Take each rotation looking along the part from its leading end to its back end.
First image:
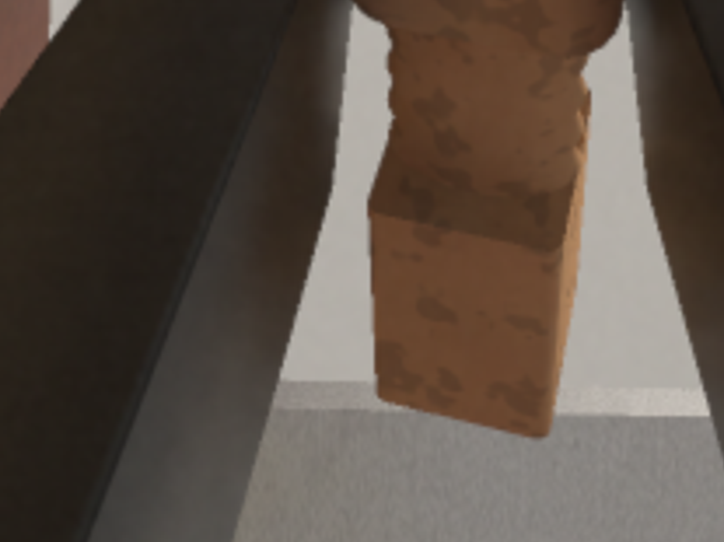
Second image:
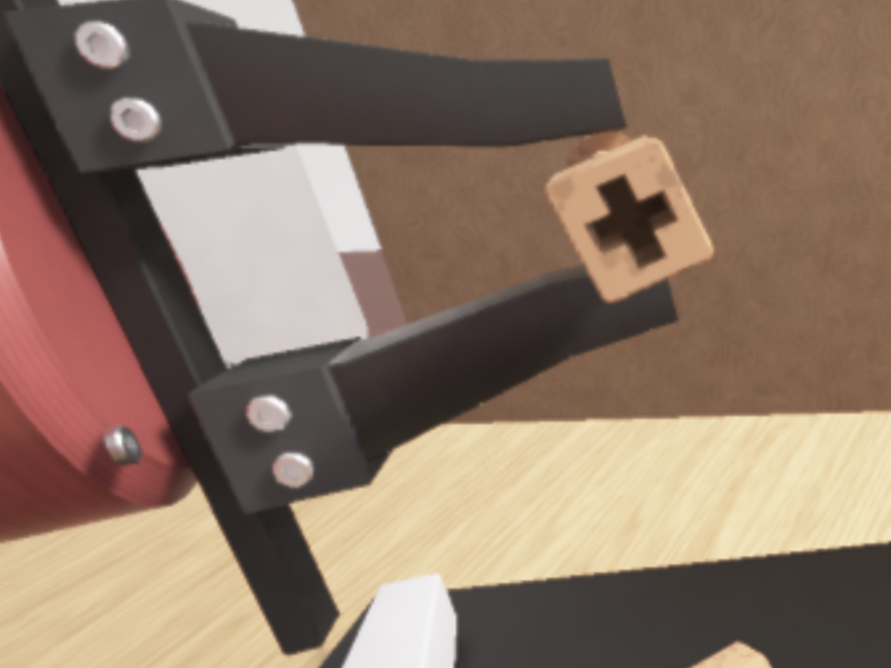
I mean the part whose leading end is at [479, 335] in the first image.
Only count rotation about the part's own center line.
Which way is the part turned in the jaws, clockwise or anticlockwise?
Anticlockwise
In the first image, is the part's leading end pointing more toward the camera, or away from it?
Away
